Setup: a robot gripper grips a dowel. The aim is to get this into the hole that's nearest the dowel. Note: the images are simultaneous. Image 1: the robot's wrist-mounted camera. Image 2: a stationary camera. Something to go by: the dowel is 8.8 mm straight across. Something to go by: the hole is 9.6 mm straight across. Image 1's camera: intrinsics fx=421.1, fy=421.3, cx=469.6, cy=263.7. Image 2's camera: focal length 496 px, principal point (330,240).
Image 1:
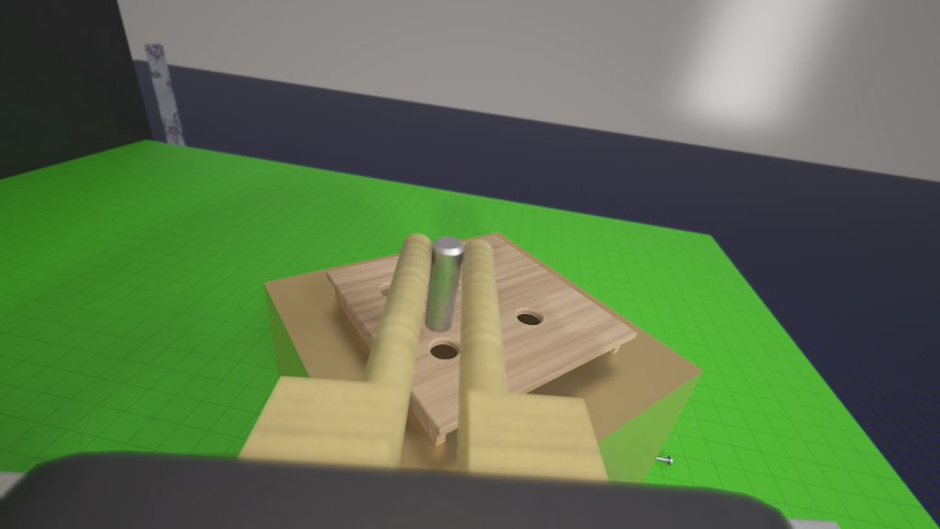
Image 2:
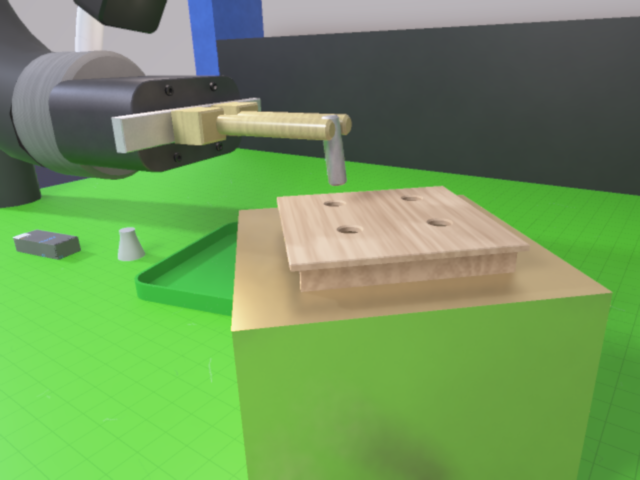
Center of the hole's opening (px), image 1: (444,348)
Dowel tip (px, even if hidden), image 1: (438,325)
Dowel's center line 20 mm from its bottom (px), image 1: (444,277)
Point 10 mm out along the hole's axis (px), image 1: (446,324)
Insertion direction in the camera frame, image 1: [-0.11, 0.86, 0.50]
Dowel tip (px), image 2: (338,184)
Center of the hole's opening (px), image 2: (334,203)
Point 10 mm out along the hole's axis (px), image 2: (334,183)
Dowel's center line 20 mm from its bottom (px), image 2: (332,142)
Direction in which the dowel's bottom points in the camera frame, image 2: [0.13, 0.94, 0.33]
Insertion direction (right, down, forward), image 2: [0.03, 0.94, 0.35]
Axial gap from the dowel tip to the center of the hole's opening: 8.8 mm
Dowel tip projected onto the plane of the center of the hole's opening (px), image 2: (338,201)
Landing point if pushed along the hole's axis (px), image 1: (436,345)

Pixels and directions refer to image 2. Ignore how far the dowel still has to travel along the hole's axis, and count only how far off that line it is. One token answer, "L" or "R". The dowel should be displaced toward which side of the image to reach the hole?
L

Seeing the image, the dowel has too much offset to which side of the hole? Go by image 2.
The right

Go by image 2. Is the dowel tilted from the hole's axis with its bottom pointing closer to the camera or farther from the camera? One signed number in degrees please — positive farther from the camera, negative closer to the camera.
-1.3

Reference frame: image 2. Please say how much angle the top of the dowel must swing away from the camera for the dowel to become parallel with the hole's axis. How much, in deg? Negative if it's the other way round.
-1.3

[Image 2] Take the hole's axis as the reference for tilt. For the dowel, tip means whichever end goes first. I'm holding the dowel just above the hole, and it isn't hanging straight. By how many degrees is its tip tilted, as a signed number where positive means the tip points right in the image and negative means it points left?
6.0°

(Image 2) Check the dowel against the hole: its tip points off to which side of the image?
Right

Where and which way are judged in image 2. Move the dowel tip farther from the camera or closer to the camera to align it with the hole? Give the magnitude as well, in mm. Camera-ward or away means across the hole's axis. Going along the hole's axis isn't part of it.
2.2 mm closer

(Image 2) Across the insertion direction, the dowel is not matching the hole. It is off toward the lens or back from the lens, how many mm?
Back from the lens, 2.2 mm.
